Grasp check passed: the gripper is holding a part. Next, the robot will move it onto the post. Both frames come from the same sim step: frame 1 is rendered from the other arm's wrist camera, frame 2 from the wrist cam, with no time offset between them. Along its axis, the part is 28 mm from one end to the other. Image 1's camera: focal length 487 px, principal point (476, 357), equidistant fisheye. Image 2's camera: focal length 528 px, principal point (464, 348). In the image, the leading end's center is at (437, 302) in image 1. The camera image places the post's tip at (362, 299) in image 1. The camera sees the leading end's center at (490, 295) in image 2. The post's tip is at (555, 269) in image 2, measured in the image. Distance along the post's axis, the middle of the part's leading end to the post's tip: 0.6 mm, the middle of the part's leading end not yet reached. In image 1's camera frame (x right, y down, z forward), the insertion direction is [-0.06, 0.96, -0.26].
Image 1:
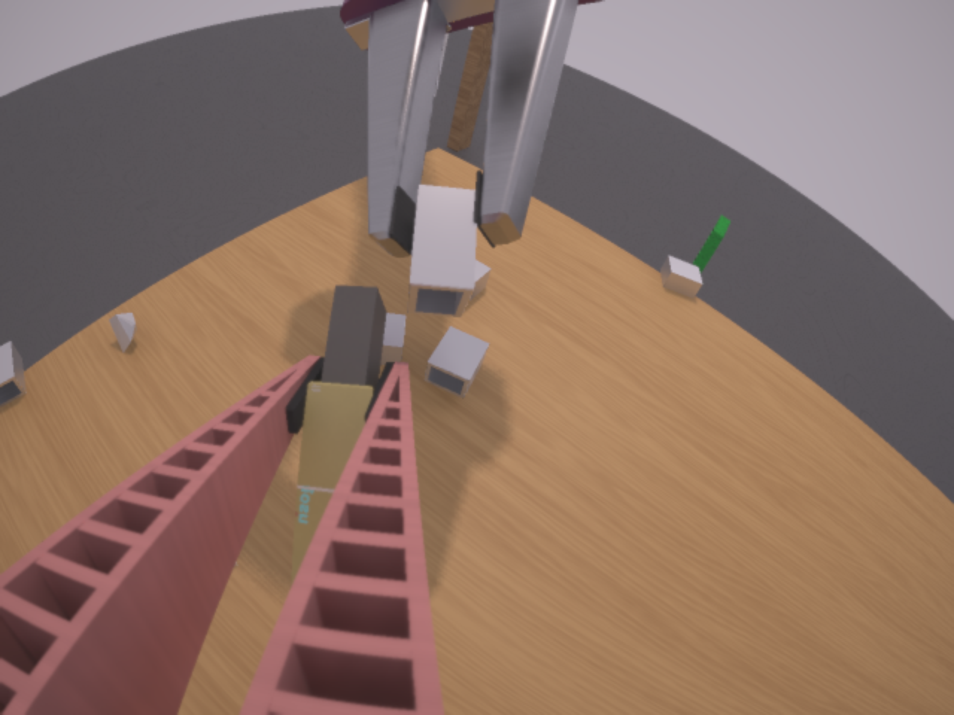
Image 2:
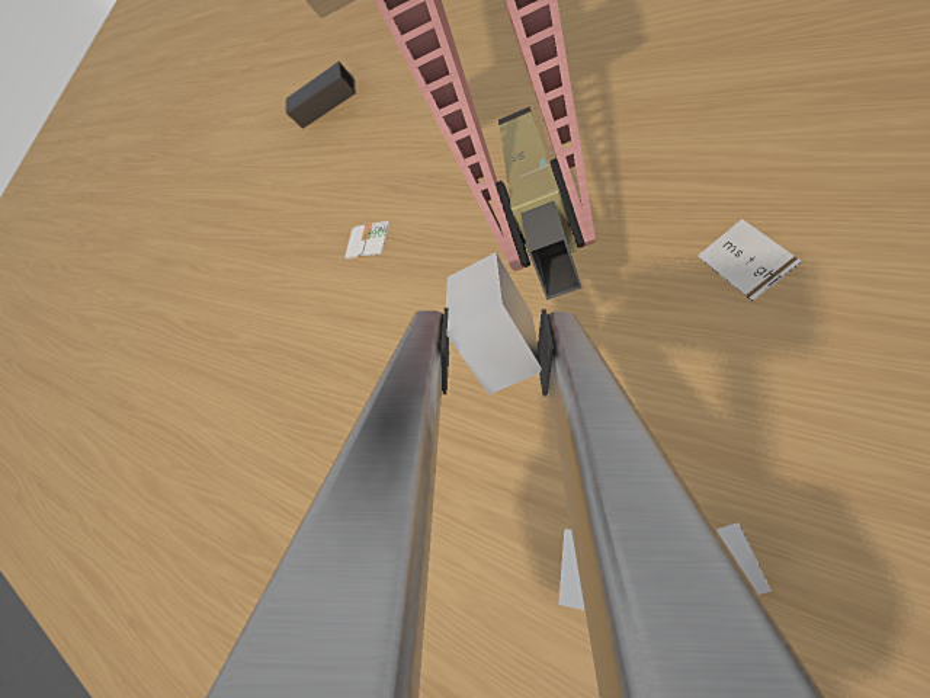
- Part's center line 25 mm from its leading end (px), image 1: (443, 217)
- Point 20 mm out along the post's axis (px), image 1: (373, 231)
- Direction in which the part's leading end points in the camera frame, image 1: [-0.03, 0.97, -0.23]
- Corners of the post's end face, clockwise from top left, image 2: (527, 249), (564, 235), (582, 288), (546, 300)
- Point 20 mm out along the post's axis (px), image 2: (565, 308)
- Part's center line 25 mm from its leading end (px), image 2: (494, 345)
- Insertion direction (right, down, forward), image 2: [0.01, -0.60, 0.80]
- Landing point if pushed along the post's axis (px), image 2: (490, 294)
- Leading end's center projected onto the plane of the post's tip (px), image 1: (437, 304)

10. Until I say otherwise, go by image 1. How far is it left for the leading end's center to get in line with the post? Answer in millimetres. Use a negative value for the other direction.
19.5

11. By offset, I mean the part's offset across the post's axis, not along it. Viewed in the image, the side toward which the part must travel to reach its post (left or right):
Left

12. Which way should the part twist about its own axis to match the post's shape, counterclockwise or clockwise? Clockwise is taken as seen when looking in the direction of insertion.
Clockwise

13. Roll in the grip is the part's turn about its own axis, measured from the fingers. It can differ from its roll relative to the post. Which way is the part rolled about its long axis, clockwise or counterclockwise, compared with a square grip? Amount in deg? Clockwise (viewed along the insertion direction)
Counterclockwise, 30.0°

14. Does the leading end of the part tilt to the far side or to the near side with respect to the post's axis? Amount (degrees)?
Far side, 1.2°

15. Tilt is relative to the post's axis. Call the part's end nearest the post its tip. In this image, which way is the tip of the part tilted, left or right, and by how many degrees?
Right, 1.8 degrees

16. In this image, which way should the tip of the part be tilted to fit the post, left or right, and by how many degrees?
Left, 1.8 degrees

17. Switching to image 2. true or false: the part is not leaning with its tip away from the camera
false

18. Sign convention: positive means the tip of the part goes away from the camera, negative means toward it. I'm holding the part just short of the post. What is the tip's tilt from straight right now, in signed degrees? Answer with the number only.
1.7
